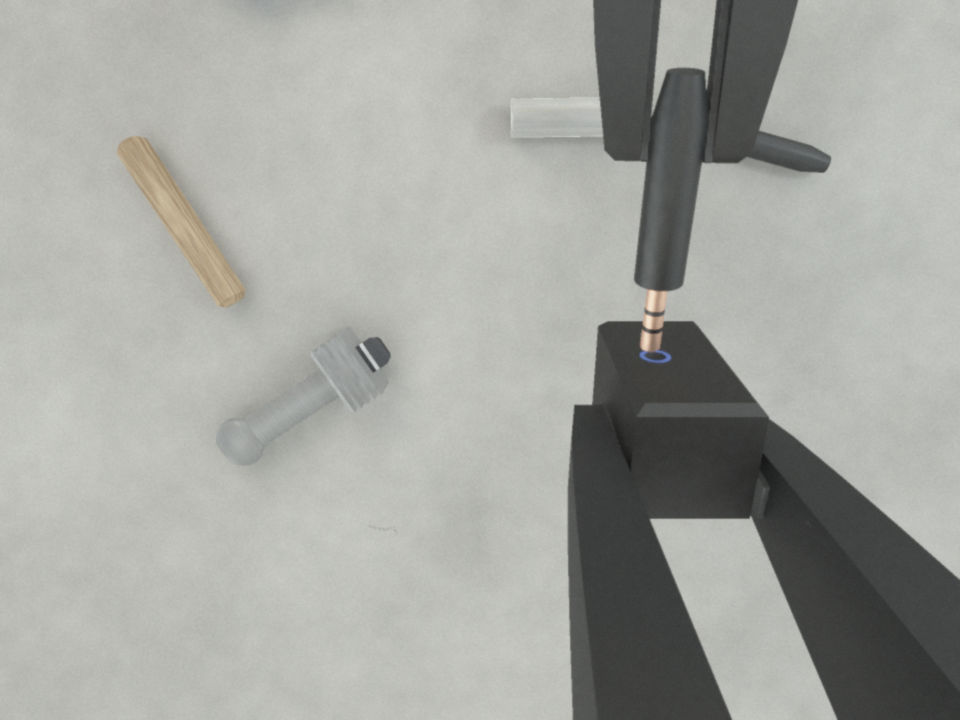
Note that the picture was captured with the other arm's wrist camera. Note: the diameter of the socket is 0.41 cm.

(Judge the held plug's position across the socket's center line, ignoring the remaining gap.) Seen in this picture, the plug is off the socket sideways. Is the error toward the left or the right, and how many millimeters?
Toward the left, 1.2 mm
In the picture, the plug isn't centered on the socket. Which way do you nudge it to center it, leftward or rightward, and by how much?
Rightward, 1.2 mm
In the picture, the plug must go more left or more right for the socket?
More right
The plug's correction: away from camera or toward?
Away from the camera.
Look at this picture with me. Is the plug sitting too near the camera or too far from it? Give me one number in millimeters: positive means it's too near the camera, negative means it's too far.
+2.5 mm
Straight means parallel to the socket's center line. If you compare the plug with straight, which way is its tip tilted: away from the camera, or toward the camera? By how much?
Away from the camera, 9.4 degrees
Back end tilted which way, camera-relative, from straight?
Toward the camera.
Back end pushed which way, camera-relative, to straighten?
Away from the camera.
